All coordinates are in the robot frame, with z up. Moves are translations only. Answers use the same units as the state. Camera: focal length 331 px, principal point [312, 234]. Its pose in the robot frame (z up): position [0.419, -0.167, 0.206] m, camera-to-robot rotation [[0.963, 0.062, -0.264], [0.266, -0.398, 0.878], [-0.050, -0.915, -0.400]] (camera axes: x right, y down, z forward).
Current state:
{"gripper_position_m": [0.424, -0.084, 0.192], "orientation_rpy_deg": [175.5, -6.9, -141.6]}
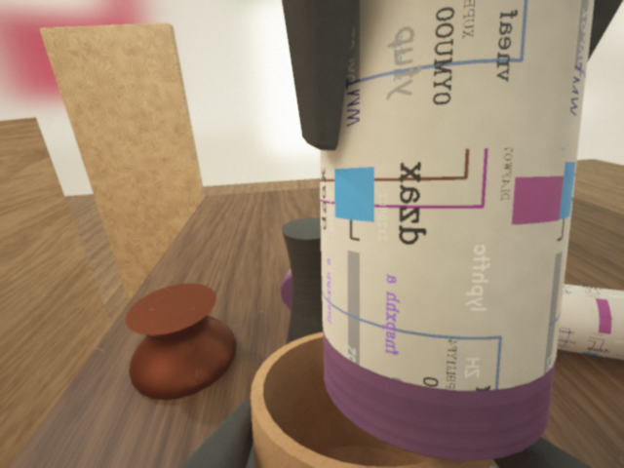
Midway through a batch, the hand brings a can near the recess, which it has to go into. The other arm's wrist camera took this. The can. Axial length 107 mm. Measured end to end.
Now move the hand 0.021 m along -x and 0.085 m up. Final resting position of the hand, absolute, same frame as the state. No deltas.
[0.403, -0.084, 0.277]
